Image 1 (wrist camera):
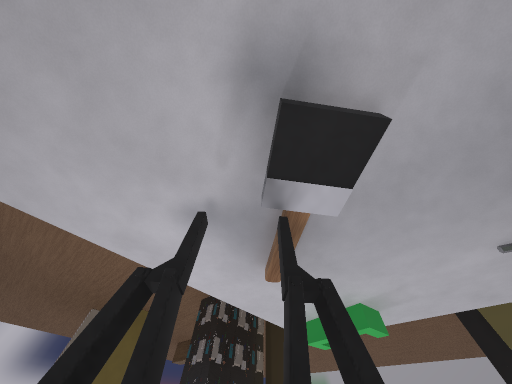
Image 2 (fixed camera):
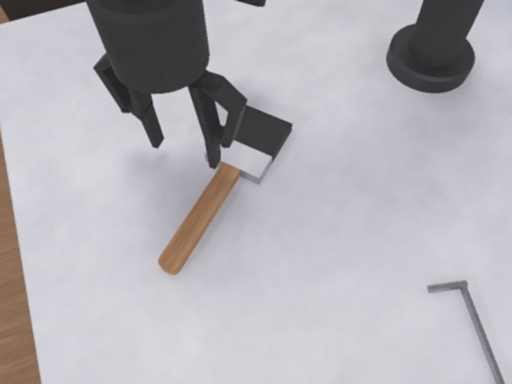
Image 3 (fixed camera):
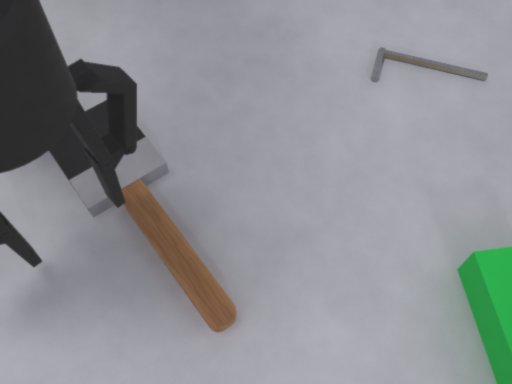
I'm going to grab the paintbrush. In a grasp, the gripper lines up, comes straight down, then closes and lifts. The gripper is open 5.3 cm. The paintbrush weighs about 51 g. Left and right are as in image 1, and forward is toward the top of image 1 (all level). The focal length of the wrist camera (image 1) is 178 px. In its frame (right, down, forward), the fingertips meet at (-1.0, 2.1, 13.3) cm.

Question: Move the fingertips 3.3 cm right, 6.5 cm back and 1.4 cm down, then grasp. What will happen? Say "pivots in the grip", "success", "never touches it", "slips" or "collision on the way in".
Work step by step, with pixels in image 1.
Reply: Open fingertips: (252, 254) and (304, 257)
Their height above the table: 0.5 cm
Way in: clear.
The fingers overlap it by 0.7 cm from their tips.
Width at the pads: 1.8 cm
Once gripped, the pads press on it about 5° from head-on.
Weight: about 51 g
Center of mass: (299, 203), 7.2 cm horizontally from the middle of where it's gripped
The pads can hold that.
Answer: success

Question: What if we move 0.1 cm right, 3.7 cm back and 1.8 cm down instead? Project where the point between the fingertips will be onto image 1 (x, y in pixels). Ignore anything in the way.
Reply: (247, 234)
